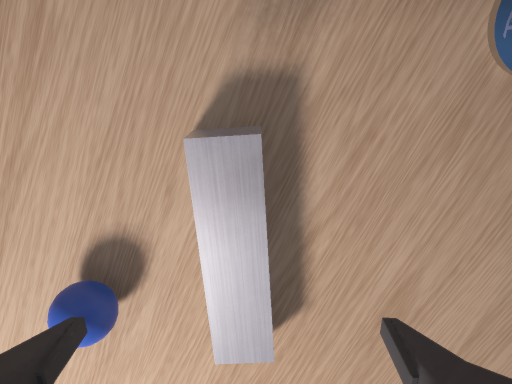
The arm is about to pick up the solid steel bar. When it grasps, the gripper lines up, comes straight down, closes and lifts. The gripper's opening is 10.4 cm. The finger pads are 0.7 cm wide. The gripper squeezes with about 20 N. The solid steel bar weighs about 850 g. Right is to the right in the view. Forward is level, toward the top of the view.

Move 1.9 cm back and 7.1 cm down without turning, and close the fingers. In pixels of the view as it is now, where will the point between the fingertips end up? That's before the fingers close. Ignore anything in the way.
[243, 261]

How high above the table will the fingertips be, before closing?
0.5 cm

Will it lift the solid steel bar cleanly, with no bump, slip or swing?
Yes
